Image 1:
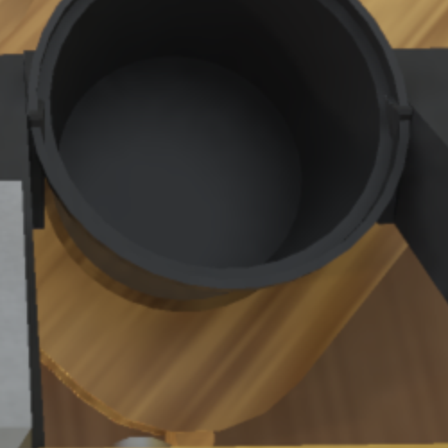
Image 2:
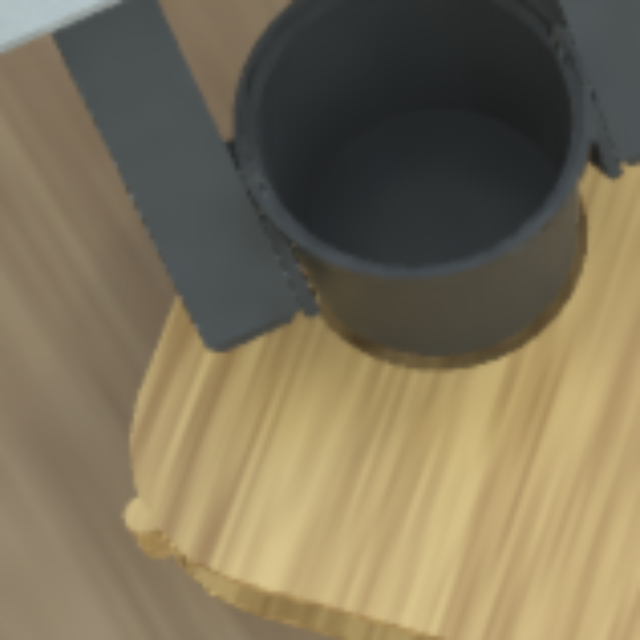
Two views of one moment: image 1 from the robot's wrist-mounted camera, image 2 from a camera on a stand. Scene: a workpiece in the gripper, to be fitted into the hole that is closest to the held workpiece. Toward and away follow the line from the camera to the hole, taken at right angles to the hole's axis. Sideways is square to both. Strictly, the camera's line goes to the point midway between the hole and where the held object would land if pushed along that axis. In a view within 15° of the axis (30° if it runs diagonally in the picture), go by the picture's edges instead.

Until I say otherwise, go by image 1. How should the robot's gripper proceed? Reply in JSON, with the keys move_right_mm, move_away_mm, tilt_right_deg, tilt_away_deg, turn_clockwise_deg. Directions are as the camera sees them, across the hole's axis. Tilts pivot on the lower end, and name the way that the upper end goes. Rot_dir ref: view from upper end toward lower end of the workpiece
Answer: {"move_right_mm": 0.0, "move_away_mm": 0.0, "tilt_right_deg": 0, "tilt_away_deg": 0, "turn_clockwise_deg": 0}
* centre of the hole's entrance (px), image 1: (176,174)
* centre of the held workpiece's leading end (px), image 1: (177,170)
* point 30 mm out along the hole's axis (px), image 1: (216,101)
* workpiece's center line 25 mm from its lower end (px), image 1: (211,110)
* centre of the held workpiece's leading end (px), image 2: (439,229)
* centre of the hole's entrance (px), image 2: (440,235)
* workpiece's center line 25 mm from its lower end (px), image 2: (416,131)
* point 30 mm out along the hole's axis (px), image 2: (413,117)
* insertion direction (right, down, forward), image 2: [-0.03, 0.27, 0.96]
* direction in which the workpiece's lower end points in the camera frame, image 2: [-0.03, 0.27, 0.96]
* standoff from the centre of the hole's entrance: 2 mm
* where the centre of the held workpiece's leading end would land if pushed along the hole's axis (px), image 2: (441,235)
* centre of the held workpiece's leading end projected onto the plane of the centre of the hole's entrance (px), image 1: (175,174)
